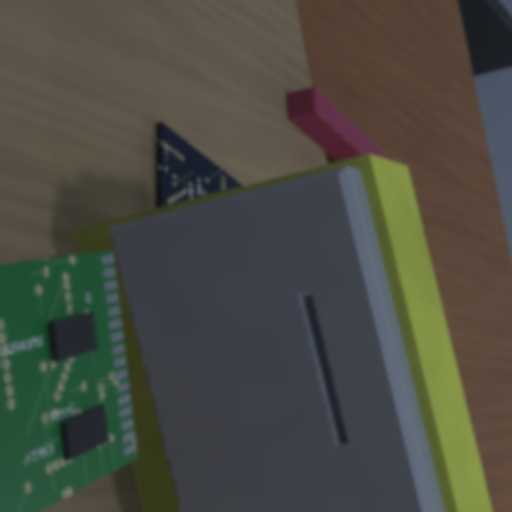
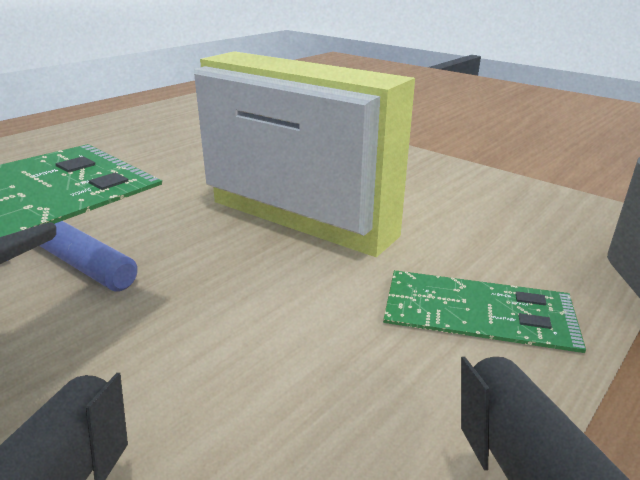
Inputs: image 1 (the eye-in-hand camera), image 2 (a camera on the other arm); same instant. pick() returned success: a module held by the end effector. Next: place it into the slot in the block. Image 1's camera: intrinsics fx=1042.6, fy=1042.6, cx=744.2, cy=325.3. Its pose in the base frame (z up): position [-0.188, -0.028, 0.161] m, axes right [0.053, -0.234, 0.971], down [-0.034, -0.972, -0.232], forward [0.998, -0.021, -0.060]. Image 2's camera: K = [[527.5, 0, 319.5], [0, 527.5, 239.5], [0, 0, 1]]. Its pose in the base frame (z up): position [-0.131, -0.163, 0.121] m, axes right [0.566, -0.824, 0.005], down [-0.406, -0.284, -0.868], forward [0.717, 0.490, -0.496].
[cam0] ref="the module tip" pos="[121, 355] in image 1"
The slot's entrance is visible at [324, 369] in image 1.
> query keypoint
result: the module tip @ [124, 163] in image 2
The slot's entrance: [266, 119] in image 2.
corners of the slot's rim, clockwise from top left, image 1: [301, 296], [309, 294], [346, 442], [338, 444]
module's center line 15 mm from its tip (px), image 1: [69, 373]
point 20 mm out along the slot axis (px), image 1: [279, 377]
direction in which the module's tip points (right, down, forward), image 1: [-0.09, -0.14, 0.99]
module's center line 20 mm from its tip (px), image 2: [75, 177]
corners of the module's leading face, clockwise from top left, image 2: [88, 143], [162, 180], [162, 184], [88, 148]
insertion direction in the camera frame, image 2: [0.57, -0.41, 0.72]
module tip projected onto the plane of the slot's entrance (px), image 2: [253, 116]
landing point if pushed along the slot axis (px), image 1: [315, 337]
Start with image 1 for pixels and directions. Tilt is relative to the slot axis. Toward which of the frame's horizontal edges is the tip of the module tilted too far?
Toward the top edge
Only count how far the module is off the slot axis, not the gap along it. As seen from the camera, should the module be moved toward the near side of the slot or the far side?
near
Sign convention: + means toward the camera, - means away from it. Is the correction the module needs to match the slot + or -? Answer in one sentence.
The correction is +.
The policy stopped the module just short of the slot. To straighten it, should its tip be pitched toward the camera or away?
Its tip should be pitched toward the camera.
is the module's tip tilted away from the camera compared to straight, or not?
yes
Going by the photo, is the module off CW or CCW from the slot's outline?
It's off 12° CW.
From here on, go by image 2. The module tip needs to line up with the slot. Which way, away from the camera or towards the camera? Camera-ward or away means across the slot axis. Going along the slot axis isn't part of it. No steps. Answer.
towards
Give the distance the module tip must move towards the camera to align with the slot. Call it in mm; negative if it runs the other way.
7
